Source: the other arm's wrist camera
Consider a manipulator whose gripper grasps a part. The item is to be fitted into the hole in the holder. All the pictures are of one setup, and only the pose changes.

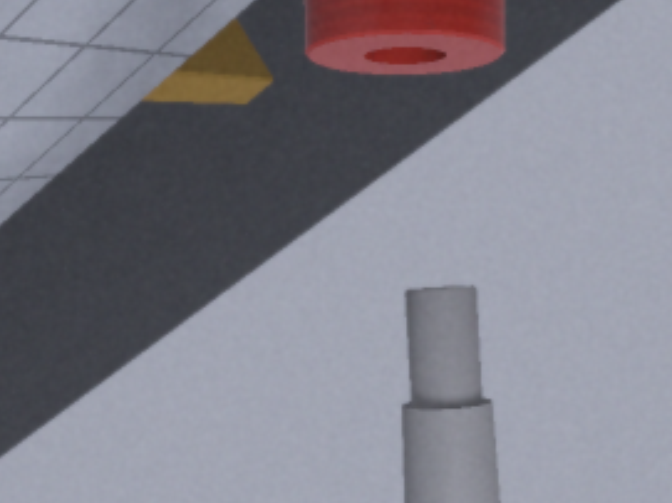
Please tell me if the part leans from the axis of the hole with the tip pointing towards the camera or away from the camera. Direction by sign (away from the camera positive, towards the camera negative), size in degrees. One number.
-1
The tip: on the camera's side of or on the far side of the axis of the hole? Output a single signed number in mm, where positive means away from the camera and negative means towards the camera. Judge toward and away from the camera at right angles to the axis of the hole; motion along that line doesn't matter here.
-2.1
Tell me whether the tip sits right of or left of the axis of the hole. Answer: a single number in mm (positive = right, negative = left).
+3.8
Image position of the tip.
(440, 287)
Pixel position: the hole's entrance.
(405, 56)

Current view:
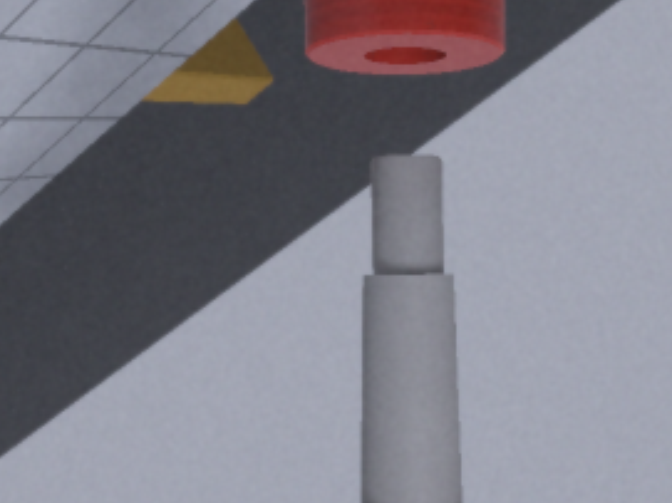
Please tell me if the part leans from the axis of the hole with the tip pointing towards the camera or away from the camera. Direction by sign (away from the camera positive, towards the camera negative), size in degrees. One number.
0
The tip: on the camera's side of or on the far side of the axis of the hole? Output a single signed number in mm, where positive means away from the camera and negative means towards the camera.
0.0
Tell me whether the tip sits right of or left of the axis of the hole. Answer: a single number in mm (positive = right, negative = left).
0.0
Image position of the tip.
(406, 158)
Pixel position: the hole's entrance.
(405, 56)

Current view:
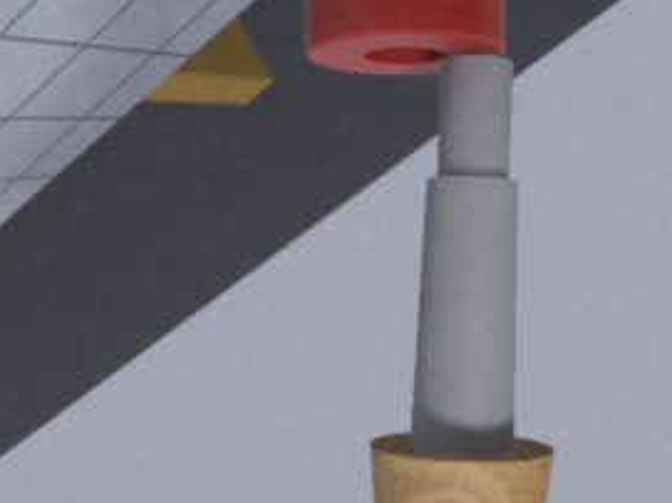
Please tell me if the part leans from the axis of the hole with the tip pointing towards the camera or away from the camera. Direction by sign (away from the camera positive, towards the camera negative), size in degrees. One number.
-1
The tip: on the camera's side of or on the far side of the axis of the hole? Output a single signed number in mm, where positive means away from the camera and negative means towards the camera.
-0.1
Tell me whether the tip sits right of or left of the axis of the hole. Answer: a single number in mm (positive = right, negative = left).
+8.5
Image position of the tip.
(477, 61)
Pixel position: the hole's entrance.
(405, 56)
